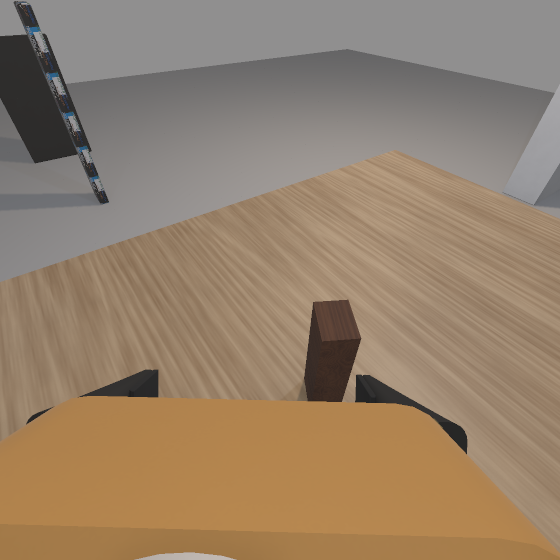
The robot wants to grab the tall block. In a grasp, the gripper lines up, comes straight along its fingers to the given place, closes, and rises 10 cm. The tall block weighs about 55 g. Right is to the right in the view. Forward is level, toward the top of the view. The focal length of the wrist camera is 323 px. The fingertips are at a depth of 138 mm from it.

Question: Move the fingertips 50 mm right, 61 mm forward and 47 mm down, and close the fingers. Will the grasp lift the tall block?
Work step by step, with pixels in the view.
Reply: Open fingertips: (276, 337) and (403, 340)
Their height above the table: 99 mm
Way in: clear.
The fingers overlap it by 10 mm from their tips.
Width at the pads: 26 mm
Once gripped, the pads press on it head-on.
Weight: about 55 g
Center of mass: (327, 362)
The pads can hold that.
Answer: Yes

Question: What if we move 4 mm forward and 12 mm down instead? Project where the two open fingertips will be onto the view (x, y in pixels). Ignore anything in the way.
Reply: (167, 393) and (349, 397)

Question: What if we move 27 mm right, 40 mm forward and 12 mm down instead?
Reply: (235, 329) and (389, 332)

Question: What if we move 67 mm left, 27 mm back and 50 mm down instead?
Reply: (29, 491) and (205, 496)

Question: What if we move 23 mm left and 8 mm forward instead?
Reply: (112, 369) and (300, 373)

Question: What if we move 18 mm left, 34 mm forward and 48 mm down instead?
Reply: (164, 373) and (303, 377)

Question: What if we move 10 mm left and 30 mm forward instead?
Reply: (155, 331) and (325, 335)

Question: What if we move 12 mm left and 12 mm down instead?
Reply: (138, 399) and (323, 404)

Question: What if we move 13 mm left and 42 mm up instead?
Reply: (89, 324) and (338, 330)
